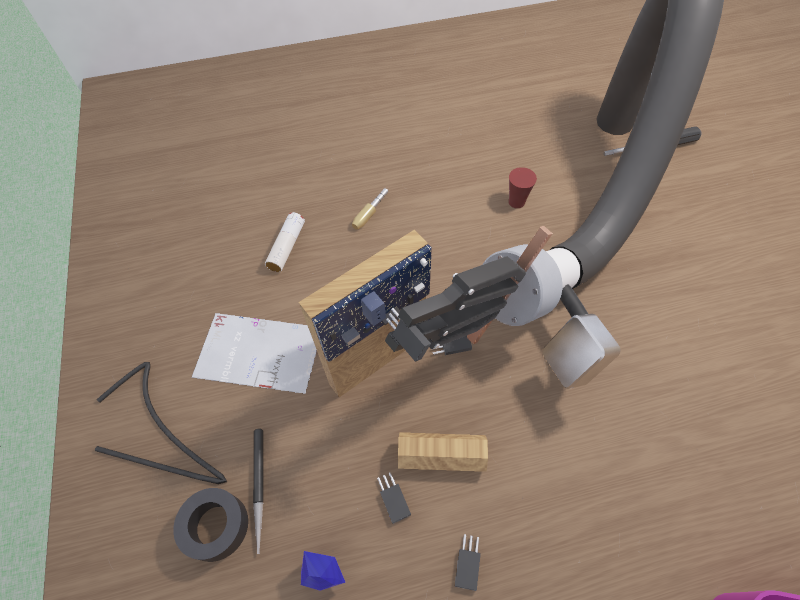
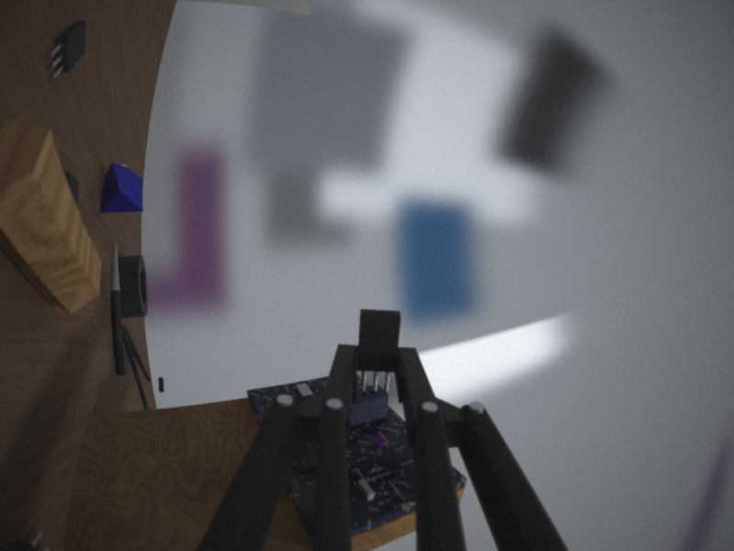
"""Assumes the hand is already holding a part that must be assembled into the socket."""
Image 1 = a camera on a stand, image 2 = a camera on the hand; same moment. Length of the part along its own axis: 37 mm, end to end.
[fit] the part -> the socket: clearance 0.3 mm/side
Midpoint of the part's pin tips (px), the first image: (389, 314)
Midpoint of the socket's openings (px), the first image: (378, 315)
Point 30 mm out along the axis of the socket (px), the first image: (405, 346)
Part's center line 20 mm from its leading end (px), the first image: (407, 334)
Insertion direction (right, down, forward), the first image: [-0.61, -0.68, 0.40]
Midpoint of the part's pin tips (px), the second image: (374, 390)
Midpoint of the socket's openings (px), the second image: (363, 394)
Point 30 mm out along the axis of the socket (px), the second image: (366, 335)
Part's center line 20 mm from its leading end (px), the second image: (377, 350)
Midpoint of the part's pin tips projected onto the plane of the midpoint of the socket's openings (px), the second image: (373, 399)
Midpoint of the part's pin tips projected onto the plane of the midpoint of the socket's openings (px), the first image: (385, 308)
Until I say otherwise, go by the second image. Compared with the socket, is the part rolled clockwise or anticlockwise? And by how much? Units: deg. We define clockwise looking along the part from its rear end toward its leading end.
29° clockwise
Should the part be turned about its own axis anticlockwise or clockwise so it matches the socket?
Anticlockwise
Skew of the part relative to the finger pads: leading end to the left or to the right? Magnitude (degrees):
0°
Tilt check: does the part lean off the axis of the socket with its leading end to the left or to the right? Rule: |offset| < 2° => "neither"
neither
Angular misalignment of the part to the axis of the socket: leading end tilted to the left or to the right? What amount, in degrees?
0°
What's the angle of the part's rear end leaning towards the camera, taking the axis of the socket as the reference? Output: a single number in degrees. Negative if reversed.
0
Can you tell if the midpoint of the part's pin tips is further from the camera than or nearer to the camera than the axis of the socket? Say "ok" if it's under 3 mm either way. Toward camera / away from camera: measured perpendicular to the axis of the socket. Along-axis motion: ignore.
Nearer
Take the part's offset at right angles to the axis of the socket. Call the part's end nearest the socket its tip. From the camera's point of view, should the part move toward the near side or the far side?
Toward the far side.
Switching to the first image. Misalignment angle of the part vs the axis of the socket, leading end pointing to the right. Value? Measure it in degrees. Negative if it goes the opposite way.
0
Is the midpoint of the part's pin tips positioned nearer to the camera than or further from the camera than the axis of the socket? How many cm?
0.06 cm nearer
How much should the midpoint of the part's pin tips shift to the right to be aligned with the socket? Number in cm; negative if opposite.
-0.62
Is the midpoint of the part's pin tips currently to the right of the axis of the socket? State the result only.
Yes
